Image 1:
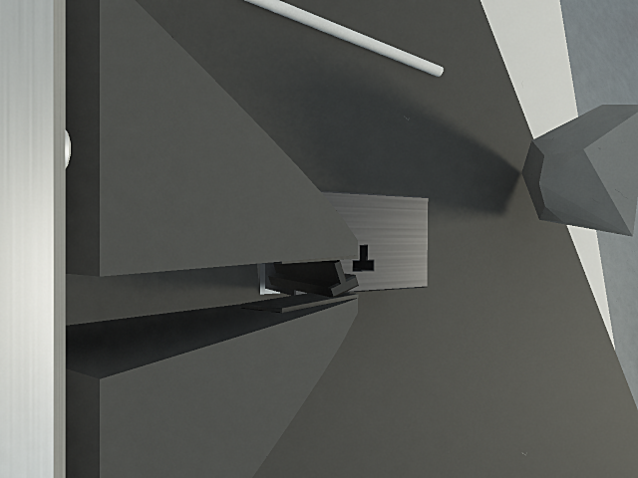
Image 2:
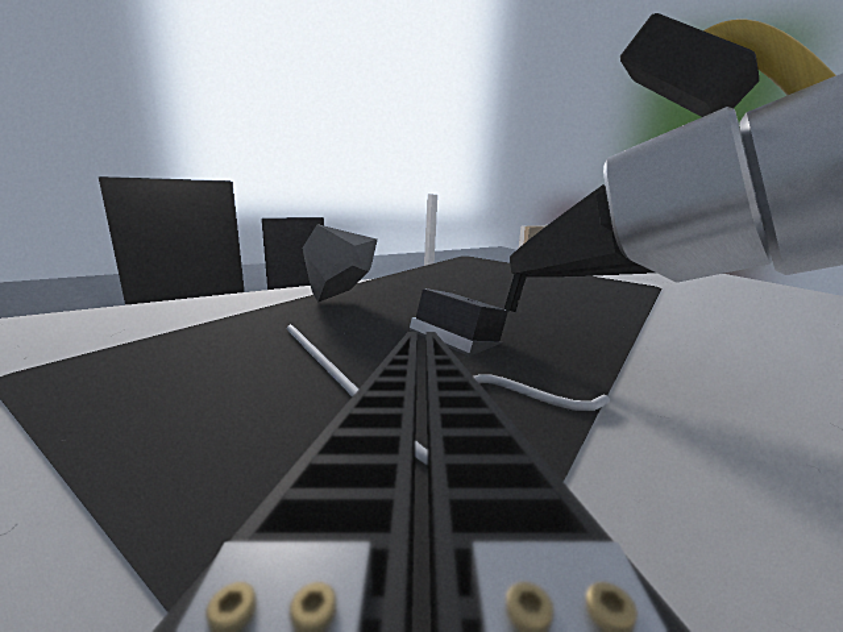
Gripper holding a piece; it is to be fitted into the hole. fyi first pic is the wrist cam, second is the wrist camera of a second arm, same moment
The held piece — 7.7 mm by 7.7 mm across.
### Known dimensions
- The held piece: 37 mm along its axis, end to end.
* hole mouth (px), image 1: (363, 258)
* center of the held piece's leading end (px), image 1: (277, 267)
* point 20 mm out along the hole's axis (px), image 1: (402, 261)
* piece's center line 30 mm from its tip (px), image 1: (325, 274)
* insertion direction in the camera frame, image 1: [-0.49, -0.02, 0.87]
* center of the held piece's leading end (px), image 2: (508, 310)
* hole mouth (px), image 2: (470, 300)
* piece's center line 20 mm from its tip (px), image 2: (517, 281)
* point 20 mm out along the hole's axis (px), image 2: (477, 272)
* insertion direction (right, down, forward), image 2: [-0.24, 0.96, 0.14]
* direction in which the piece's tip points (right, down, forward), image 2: [-0.25, 0.95, 0.17]
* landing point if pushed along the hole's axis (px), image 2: (508, 311)
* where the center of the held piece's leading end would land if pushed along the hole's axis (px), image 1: (277, 267)

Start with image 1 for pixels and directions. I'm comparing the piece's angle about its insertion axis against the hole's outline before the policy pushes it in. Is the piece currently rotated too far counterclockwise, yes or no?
Yes.

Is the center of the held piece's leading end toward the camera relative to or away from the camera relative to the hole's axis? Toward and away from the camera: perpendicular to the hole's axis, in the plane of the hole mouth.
toward

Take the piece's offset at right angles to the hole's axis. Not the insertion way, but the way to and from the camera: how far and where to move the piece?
30.8 mm farther from the camera

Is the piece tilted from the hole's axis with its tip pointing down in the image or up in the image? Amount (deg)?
down, 1 degree

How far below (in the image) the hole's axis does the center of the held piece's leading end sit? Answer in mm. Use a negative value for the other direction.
6.1

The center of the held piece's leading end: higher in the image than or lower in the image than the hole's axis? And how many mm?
lower, 6.1 mm

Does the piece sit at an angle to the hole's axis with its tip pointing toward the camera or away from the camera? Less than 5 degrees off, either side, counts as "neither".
neither

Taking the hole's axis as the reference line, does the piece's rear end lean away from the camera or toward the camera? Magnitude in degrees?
toward, 2 degrees
